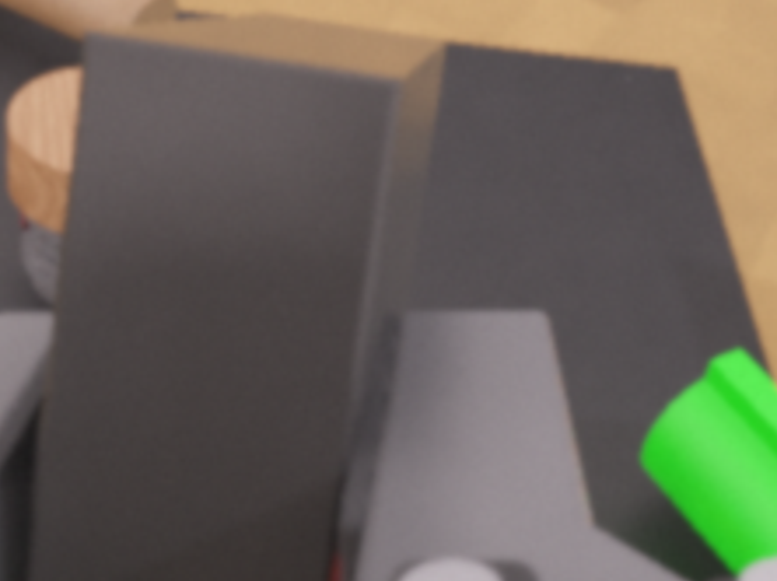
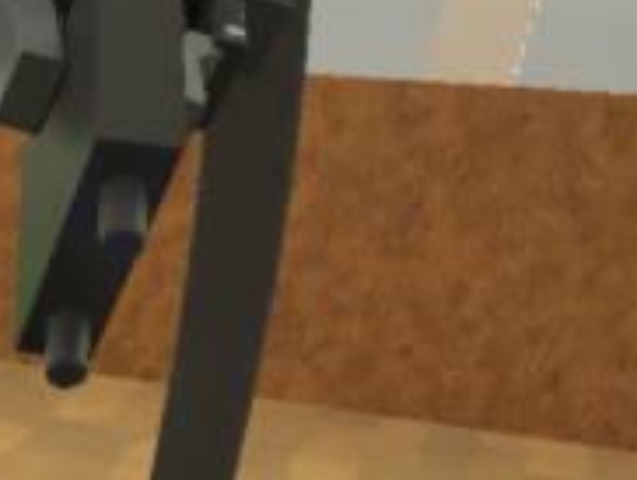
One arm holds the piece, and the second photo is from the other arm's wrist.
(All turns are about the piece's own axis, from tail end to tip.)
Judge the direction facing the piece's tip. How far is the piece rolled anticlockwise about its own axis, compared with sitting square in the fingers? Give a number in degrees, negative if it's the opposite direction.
9.0
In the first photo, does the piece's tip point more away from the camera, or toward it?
away
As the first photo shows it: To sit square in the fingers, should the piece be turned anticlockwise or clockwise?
anticlockwise
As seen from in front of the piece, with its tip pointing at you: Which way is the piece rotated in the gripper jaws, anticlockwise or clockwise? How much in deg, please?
9.0° anticlockwise
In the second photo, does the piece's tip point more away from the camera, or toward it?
toward
